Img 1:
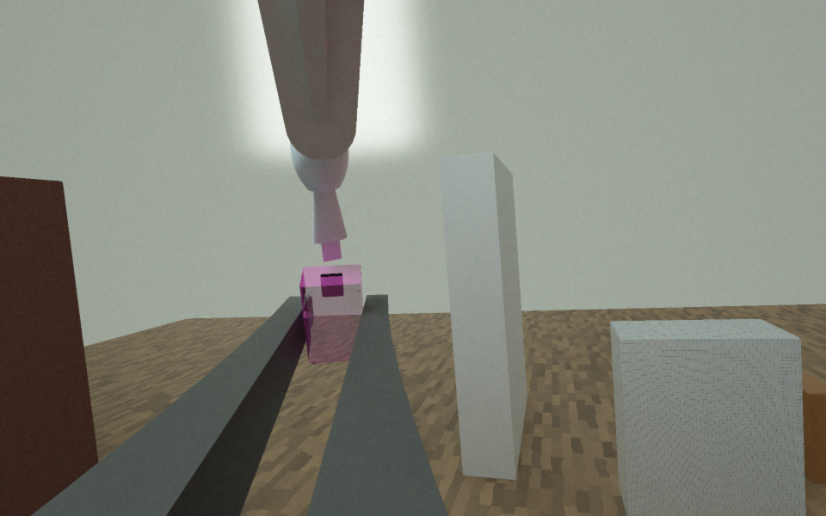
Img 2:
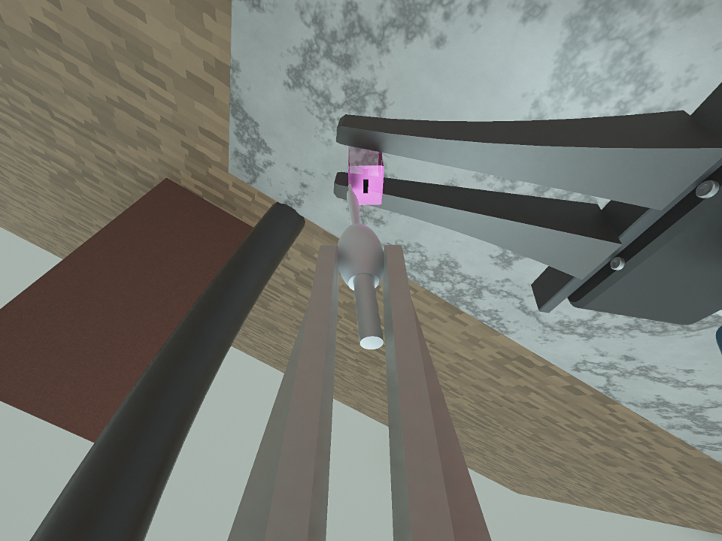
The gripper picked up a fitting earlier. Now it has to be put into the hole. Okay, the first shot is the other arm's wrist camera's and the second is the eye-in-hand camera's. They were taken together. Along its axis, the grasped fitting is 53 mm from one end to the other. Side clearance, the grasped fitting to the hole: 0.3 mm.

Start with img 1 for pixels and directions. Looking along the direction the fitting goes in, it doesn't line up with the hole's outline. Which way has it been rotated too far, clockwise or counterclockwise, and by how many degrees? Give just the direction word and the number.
counterclockwise 14
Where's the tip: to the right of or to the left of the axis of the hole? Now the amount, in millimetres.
right, 0.5 mm
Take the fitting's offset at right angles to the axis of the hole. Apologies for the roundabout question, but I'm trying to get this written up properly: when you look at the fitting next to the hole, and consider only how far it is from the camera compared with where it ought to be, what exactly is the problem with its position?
It's too far from the camera
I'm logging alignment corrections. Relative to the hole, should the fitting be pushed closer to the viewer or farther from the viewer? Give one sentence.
It should be pushed closer to the viewer.
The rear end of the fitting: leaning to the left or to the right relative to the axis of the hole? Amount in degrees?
left, 2 degrees
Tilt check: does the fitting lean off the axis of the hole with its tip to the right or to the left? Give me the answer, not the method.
right
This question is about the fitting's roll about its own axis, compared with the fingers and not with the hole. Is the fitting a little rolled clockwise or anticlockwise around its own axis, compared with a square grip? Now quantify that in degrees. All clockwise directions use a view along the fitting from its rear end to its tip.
anticlockwise, 14 degrees
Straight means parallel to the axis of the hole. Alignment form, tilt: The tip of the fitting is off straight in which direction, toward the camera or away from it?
The tip is off straight by 5° away from the camera.
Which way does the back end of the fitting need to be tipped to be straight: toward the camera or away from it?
The back end needs to be tipped away from the camera.
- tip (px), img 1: [332, 259]
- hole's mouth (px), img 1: [331, 275]
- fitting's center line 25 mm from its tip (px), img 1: [321, 165]
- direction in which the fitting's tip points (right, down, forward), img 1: [0.01, 0.87, 0.50]
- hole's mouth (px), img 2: [365, 186]
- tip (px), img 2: [351, 190]
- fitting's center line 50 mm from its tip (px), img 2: [370, 330]
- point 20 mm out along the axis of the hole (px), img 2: [367, 228]
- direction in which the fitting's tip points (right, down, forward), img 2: [-0.10, -0.78, 0.61]
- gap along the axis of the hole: 2.1 mm
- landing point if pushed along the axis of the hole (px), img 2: [351, 186]
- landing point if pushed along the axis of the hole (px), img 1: [332, 266]
